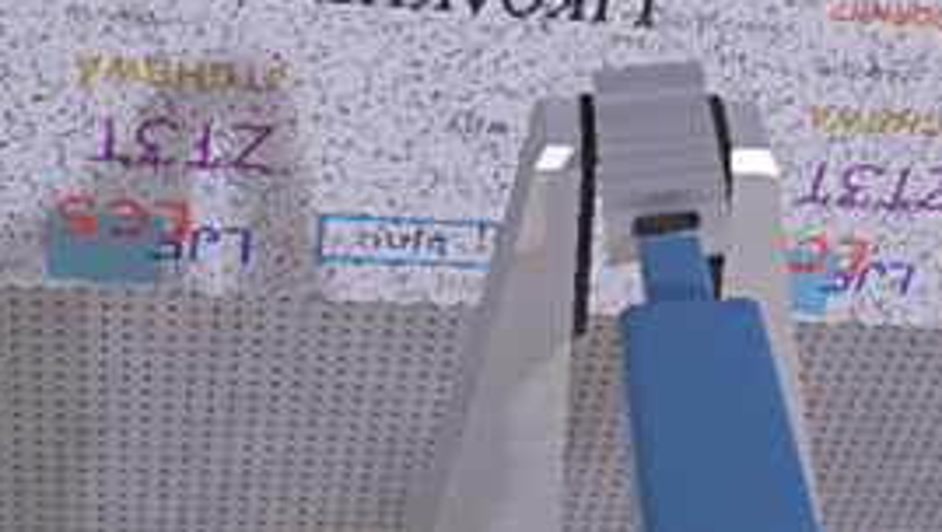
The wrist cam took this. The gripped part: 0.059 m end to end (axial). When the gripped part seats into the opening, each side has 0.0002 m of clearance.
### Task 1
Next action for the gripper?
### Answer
Turn the gripped part 5 degrees anticlockwise, as seen from its tail end. Then guide it straight in.
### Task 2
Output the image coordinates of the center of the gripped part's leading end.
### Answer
[668, 242]
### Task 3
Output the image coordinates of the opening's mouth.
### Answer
[666, 225]
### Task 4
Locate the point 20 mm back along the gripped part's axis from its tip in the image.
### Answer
[696, 390]
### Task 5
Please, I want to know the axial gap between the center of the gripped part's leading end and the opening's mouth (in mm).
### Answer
2.6
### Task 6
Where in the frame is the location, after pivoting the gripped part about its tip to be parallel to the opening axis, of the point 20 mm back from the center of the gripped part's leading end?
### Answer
[689, 395]
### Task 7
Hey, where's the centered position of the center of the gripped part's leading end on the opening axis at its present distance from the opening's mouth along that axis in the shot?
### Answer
[669, 242]
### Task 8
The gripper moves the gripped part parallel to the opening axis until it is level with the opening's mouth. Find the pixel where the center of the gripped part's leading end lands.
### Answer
[666, 225]
